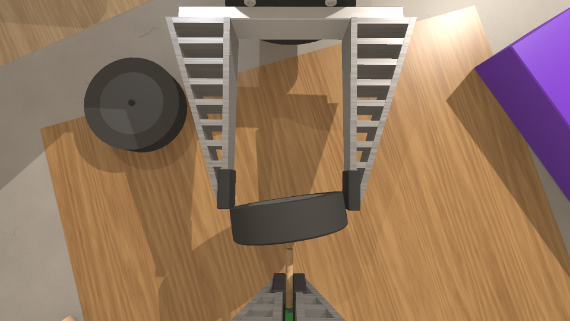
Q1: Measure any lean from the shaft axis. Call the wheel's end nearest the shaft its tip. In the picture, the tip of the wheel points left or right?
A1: right
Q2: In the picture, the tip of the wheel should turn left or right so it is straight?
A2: left
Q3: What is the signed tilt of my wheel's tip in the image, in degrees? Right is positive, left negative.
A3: 9°
